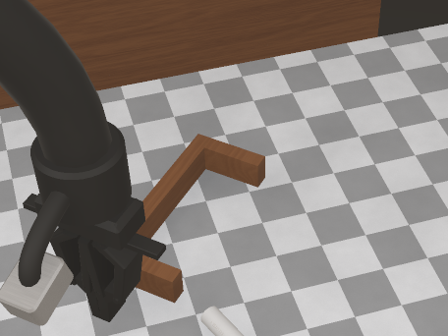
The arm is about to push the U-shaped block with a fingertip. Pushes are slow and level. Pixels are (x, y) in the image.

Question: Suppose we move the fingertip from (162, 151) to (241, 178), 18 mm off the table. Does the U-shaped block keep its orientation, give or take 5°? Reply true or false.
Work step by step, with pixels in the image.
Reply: In the image, it goes mostly right.
The center of mass is at (173, 208).
The push's line passes above the center of mass.
Pushing right, above the center of mass, turns it clockwise.
Answer: false
